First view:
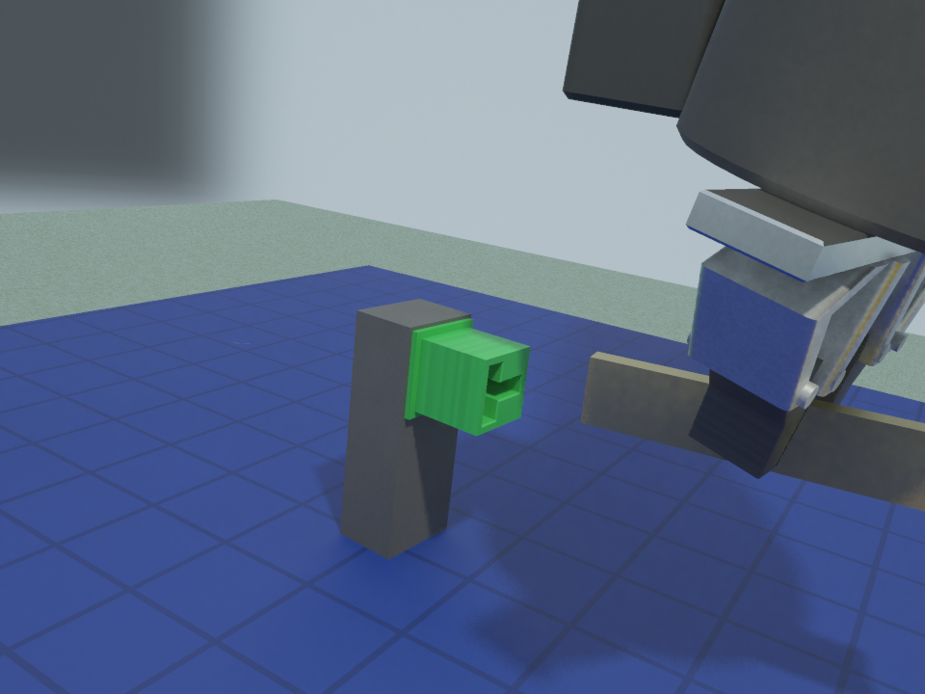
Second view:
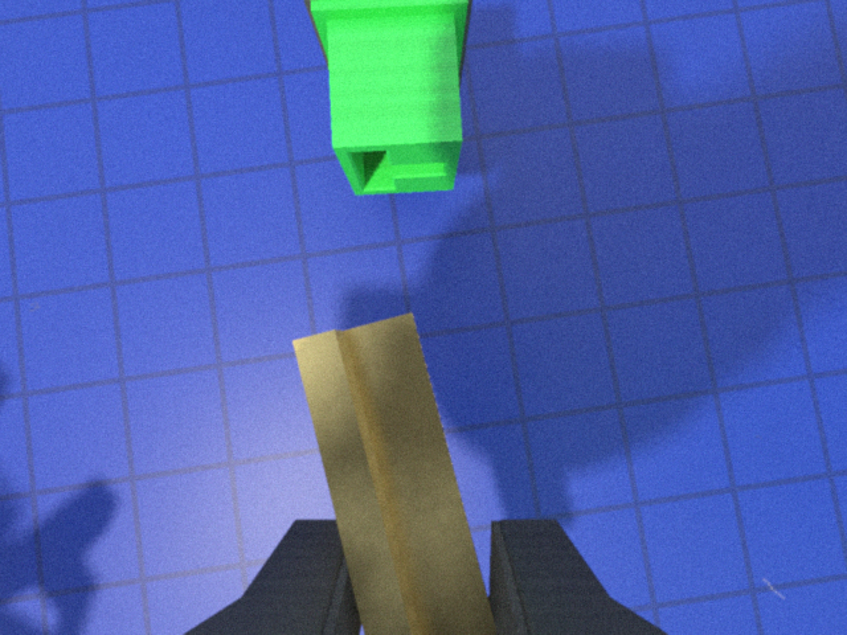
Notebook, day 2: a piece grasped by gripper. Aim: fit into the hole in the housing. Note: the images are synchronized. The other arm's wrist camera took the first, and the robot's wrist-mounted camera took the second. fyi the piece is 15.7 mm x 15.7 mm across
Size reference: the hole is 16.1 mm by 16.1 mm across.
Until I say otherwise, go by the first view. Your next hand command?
Tilt the piece's back end 5 degrees toward the bottom of the picture and 11 degrees to the near side, pivoting on its leading end. Shift the piece 0.009 m toward the bottom of the picture and 0.011 m to the far side. Then slide it straight in.

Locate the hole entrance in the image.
(504, 390)

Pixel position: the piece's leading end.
(595, 381)

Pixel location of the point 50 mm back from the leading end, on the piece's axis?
(824, 435)

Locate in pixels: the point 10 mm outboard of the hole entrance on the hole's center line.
(535, 401)

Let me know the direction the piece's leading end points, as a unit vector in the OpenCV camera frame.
[-0.90, -0.21, 0.39]

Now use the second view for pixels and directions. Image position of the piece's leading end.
(361, 327)

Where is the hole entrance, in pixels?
(401, 171)

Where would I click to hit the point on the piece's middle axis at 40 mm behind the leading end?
(430, 597)

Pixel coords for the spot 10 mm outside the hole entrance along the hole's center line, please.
(404, 224)

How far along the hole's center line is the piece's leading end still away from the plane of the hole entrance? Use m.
0.029 m

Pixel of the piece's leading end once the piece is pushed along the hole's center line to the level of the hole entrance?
(352, 139)

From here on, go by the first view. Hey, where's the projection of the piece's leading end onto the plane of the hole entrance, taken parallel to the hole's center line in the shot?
(495, 349)
